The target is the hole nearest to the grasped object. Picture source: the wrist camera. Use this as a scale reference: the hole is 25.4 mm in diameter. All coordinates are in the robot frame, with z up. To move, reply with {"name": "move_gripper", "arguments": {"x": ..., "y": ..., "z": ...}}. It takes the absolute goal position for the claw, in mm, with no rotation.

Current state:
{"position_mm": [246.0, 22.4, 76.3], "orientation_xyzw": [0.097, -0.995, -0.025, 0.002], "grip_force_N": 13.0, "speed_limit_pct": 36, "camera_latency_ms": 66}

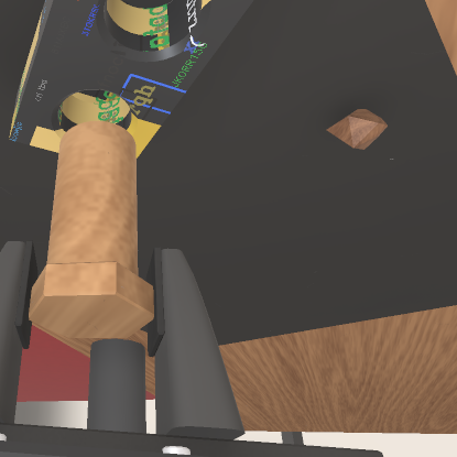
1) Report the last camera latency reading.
66 ms

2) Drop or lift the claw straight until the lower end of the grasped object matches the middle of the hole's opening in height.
{"name": "move_gripper", "arguments": {"x": 246.0, "y": 22.4, "z": 64.5}}

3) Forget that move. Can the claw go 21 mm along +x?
{"name": "move_gripper", "arguments": {"x": 267.0, "y": 22.4, "z": 76.3}}
